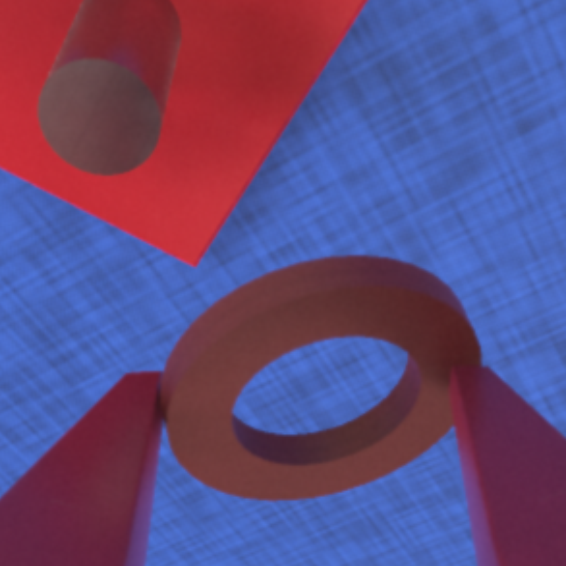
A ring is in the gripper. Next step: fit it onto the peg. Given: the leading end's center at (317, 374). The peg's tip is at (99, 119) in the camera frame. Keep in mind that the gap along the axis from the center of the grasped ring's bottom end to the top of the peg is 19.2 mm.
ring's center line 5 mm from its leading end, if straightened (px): (317, 398)
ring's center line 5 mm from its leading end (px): (326, 403)
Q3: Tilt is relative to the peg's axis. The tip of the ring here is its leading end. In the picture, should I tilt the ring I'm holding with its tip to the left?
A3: No
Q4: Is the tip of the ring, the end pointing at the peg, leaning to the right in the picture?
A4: No
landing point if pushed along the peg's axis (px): (314, 291)
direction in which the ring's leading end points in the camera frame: [-0.24, -0.77, 0.59]
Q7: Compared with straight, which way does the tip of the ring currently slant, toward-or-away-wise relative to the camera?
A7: Toward the camera
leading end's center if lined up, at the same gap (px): (75, 192)
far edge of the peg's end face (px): (97, 174)
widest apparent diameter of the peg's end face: 128 px
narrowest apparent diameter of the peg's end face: 111 px
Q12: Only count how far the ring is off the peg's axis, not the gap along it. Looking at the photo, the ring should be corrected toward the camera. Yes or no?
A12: Yes
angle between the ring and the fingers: 18°
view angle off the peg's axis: 26°
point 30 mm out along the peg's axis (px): (58, 241)
